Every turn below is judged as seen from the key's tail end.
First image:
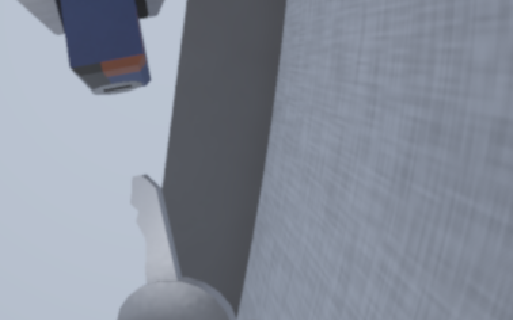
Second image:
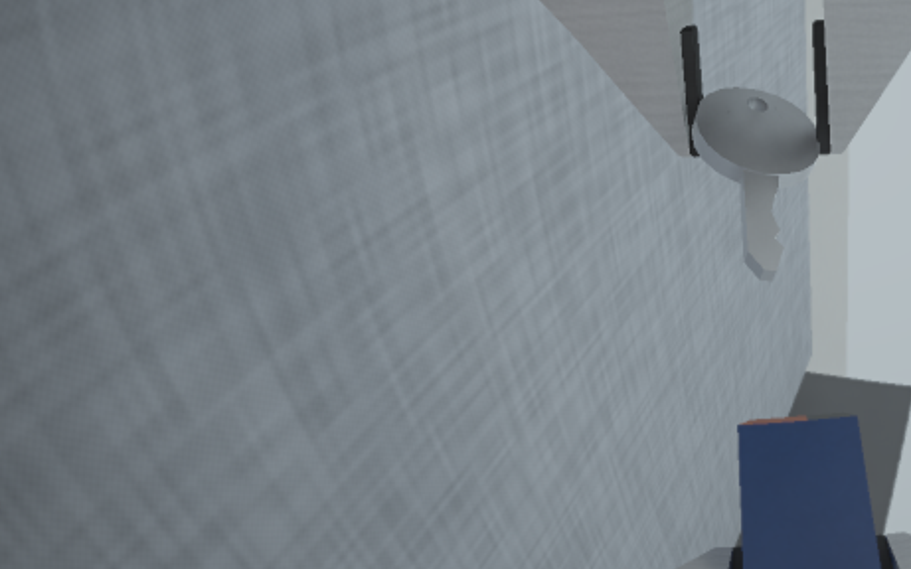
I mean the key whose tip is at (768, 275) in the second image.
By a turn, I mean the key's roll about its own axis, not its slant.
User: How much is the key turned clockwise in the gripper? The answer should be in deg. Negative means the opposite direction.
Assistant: -22
